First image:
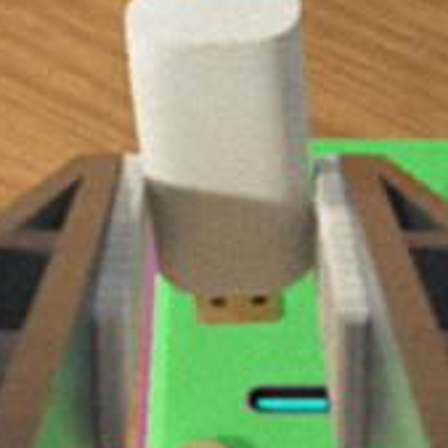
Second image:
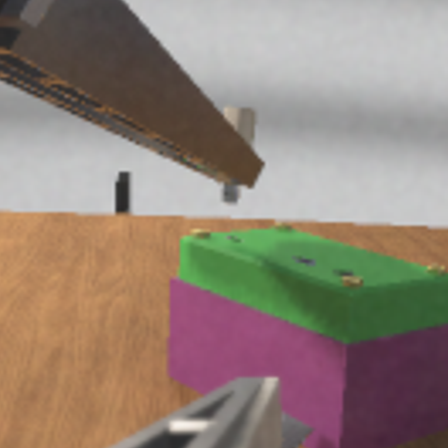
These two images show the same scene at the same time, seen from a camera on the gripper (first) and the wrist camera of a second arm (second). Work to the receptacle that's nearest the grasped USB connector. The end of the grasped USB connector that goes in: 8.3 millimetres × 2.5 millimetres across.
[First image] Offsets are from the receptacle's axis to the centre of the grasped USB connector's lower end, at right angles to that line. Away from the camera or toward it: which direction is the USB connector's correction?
Toward the camera.
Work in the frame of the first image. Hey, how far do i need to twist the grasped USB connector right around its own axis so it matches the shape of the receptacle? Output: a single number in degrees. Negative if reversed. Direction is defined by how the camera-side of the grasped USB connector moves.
-1
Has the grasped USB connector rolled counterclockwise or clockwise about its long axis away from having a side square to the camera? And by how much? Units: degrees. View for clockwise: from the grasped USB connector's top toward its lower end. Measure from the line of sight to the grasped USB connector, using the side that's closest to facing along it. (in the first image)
Clockwise, 4°
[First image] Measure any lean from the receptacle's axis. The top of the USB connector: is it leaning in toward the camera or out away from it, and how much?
Out away from the camera, 6 degrees
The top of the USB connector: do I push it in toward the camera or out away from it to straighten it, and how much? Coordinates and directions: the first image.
In toward the camera, 6 degrees
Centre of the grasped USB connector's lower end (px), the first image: [241, 315]
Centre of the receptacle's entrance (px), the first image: [292, 399]
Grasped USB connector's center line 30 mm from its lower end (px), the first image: [217, 61]
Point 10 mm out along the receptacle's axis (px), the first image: [293, 338]
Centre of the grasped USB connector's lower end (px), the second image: [229, 203]
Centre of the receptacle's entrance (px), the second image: [233, 239]
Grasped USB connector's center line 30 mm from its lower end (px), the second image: [239, 122]
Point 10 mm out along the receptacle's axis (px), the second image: [235, 212]
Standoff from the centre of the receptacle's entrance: 12 mm
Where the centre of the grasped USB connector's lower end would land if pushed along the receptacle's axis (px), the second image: [227, 236]
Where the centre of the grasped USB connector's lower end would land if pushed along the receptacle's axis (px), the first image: [242, 392]
